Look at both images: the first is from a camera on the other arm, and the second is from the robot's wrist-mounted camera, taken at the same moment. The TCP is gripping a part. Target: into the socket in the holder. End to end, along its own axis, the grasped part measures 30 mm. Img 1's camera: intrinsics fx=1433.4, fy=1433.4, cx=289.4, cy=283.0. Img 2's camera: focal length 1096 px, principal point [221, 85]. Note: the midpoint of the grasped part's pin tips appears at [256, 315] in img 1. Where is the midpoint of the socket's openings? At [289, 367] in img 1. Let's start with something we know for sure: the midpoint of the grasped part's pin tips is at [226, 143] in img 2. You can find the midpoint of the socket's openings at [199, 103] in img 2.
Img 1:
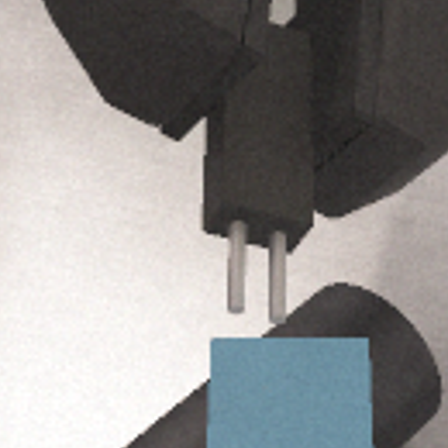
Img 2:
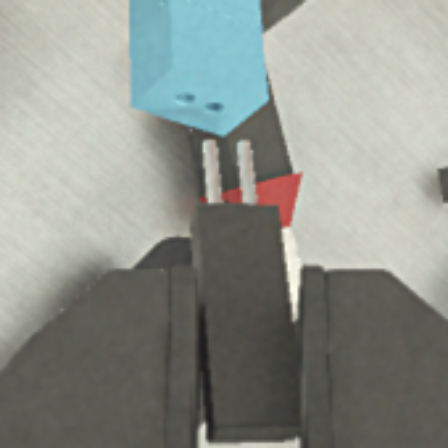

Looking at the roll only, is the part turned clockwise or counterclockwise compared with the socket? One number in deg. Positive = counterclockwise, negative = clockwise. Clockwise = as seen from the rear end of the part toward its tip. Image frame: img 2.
25
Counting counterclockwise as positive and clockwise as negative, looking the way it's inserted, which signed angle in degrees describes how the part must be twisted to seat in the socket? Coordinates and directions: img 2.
-25°
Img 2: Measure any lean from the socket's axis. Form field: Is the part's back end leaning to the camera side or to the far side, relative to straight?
The back end leans 2° to the camera side.
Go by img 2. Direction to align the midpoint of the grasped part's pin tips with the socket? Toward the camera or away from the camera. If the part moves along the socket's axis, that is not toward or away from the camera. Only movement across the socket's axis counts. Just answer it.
Toward
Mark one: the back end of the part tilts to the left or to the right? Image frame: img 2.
right
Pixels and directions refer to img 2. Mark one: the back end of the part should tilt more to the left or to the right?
left
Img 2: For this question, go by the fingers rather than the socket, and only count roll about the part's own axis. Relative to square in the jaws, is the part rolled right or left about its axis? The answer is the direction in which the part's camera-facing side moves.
Right
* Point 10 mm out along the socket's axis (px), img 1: [289, 263]
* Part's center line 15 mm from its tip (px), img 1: [258, 164]
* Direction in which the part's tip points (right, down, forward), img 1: [0.00, 0.83, -0.56]
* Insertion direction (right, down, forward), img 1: [0.00, 0.80, -0.60]
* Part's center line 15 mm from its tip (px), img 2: [240, 278]
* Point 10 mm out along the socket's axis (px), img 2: [203, 189]
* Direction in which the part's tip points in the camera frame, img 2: [-0.08, -0.81, 0.58]
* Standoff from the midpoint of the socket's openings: 4 mm
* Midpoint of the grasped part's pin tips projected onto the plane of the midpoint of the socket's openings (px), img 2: [224, 107]
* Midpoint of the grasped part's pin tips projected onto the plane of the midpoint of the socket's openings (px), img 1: [256, 362]
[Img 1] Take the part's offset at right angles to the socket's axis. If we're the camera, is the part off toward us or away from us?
toward us
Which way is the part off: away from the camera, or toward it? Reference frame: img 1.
toward
